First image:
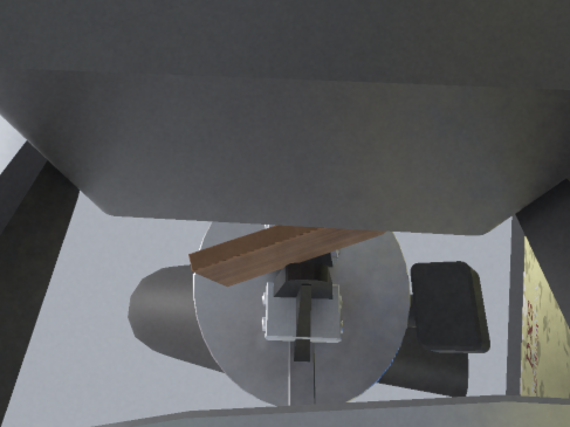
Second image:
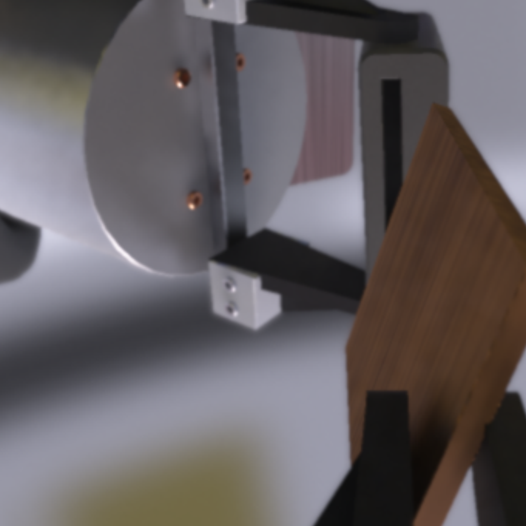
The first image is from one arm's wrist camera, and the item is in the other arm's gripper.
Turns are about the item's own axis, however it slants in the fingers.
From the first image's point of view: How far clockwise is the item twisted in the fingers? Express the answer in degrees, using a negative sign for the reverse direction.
-19
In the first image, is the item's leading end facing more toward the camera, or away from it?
toward
